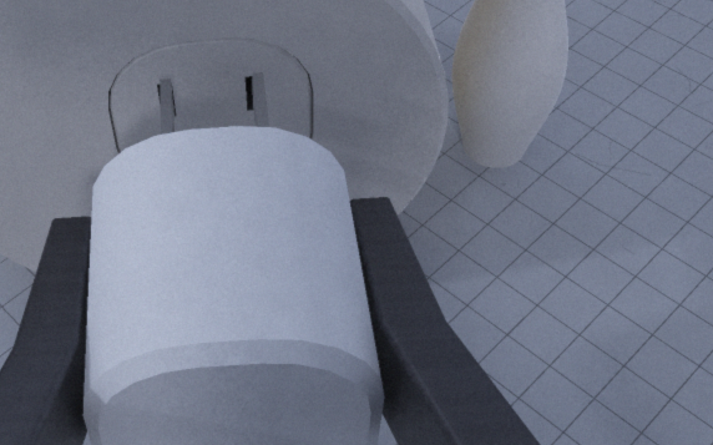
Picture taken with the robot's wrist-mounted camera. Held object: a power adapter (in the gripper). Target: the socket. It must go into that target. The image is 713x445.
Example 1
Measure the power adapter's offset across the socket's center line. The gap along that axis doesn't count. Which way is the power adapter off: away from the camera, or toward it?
toward
